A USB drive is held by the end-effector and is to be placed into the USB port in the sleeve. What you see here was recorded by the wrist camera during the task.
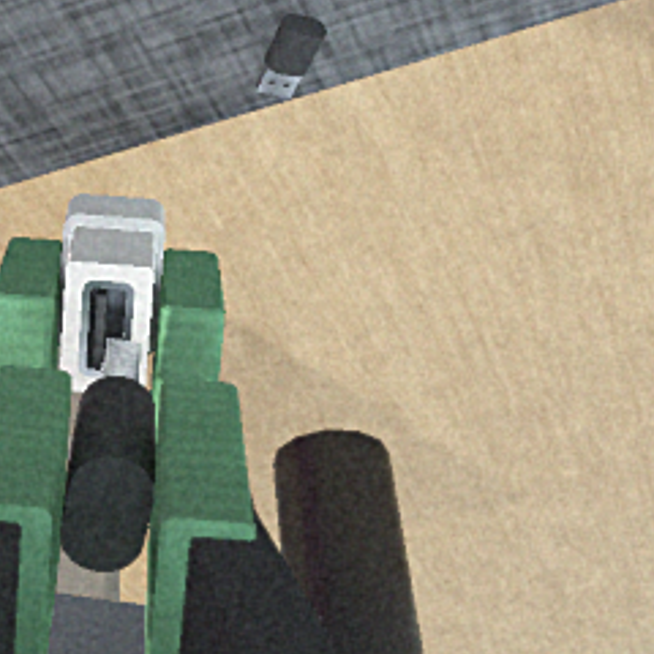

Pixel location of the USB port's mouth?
[105, 329]
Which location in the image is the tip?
[116, 378]
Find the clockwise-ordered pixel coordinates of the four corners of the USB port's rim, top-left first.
[90, 287], [126, 290], [120, 371], [85, 368]
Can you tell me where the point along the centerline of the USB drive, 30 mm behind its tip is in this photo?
[107, 512]
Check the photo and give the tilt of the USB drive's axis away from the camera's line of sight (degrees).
29 degrees
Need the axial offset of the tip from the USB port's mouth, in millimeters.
5.2 mm
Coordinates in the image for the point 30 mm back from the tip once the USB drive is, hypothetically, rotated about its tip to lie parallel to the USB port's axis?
[106, 512]
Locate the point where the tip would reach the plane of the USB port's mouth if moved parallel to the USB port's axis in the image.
[117, 360]
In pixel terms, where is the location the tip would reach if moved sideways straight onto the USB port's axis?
[104, 347]
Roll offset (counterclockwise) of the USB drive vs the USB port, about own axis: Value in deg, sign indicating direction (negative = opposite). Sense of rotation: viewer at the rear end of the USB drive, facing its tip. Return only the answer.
-7
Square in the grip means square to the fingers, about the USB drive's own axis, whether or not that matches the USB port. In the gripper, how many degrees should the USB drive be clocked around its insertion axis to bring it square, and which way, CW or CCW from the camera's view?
7° CCW
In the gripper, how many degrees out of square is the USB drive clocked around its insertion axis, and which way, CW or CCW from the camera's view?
7° CW
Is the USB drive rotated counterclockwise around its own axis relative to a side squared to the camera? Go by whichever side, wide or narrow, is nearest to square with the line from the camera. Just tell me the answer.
No
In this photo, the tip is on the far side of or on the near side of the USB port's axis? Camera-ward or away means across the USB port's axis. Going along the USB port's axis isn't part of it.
Far side
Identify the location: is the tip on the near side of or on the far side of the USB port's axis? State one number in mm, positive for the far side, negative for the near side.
4.5
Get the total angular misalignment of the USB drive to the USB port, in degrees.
0 degrees
